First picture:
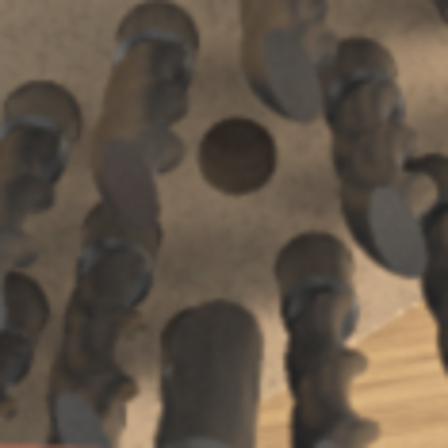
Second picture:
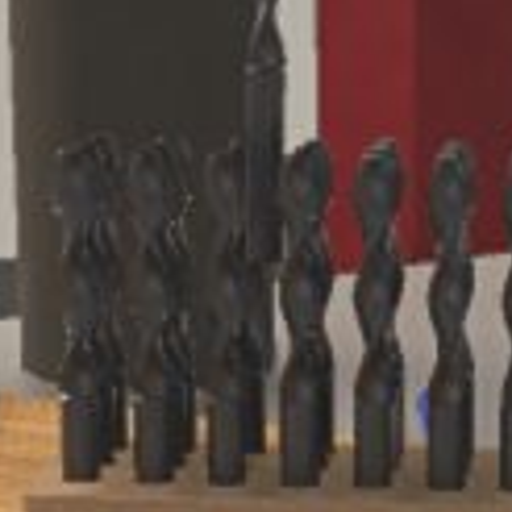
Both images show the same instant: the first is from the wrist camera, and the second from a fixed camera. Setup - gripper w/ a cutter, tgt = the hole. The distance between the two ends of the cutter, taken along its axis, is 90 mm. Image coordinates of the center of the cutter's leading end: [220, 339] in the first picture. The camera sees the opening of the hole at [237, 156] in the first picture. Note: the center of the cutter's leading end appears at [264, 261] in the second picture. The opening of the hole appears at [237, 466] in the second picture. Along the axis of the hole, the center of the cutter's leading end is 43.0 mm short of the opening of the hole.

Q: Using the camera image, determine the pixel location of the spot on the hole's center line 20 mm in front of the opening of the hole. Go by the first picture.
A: [237, 199]
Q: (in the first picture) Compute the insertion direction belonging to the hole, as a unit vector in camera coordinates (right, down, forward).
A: [0.06, -0.34, 0.94]
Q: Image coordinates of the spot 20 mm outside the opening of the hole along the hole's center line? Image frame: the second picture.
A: [236, 373]
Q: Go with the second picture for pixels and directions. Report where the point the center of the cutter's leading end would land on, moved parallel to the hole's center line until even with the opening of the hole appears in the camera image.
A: [267, 461]
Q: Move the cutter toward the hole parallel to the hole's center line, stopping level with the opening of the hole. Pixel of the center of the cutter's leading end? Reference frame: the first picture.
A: [222, 226]
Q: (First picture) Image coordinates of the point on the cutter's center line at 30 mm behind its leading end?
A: [204, 446]
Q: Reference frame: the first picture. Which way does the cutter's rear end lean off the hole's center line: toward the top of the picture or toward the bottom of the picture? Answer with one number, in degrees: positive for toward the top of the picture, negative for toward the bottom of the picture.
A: 0.2
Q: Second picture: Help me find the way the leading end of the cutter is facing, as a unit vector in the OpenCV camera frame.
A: [-0.04, 0.96, 0.29]
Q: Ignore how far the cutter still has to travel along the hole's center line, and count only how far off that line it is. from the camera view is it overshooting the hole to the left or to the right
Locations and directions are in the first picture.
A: to the left
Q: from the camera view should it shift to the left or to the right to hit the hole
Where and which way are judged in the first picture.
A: to the right
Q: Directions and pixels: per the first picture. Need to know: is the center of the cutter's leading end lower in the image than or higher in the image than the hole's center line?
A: Lower
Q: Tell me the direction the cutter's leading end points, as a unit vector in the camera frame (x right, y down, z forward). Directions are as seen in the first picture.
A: [0.09, -0.33, 0.94]
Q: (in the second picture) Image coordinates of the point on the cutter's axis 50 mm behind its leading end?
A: [267, 19]
